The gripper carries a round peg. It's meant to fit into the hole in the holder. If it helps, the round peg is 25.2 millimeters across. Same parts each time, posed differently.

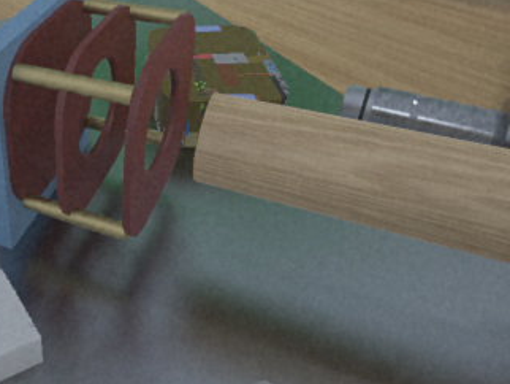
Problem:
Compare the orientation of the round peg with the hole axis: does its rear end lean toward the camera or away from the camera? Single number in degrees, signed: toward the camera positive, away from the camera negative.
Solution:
0

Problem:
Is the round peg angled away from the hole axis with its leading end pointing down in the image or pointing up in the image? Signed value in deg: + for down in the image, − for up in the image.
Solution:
0

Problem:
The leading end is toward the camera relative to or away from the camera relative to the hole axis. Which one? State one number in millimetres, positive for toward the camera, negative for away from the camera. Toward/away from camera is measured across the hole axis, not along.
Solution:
-1.6
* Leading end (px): (205,136)

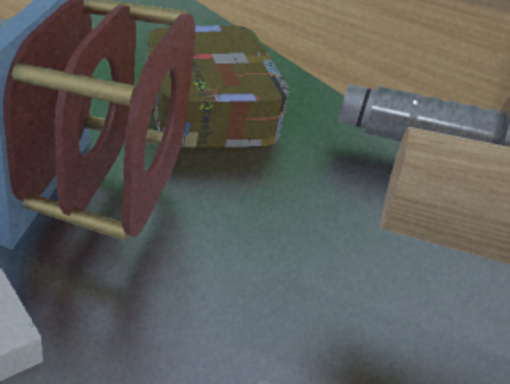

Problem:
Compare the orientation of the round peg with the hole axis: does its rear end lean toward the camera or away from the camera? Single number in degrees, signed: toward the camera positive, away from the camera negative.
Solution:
3

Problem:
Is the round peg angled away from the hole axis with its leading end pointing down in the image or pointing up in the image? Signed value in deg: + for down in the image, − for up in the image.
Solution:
-1

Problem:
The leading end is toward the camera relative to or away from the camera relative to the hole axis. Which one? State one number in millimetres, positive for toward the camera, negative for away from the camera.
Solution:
1.2
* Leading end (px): (394,178)

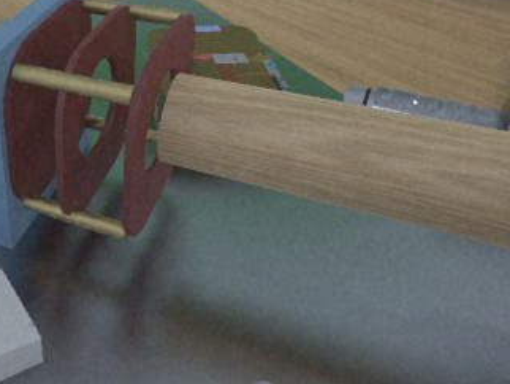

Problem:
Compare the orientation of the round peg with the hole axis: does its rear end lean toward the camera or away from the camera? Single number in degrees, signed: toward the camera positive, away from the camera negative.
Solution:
0

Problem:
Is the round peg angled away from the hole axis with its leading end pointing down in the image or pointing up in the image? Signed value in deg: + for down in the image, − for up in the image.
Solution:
0

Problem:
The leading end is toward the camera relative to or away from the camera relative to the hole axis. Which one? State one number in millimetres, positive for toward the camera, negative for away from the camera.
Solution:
2.7
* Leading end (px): (170,117)

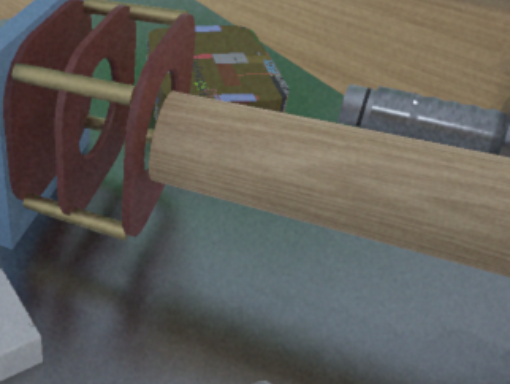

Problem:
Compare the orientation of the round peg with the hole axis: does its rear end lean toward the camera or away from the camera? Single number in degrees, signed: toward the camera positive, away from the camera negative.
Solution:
0

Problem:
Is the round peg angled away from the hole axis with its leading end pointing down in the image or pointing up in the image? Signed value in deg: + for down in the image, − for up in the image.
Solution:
0

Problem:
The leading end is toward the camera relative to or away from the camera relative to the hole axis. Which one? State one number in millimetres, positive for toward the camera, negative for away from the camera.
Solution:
5.4
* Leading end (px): (163,136)

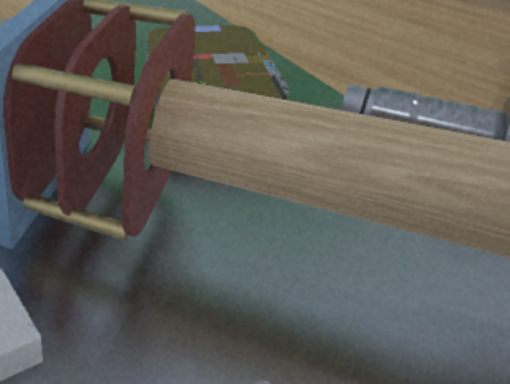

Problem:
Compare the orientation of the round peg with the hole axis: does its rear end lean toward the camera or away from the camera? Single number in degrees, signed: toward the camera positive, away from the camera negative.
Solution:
0

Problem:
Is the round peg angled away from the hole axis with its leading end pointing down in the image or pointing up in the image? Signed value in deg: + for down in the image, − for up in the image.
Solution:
0

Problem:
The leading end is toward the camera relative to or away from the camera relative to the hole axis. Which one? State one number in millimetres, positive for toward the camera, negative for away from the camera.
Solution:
0.0
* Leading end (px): (163,122)
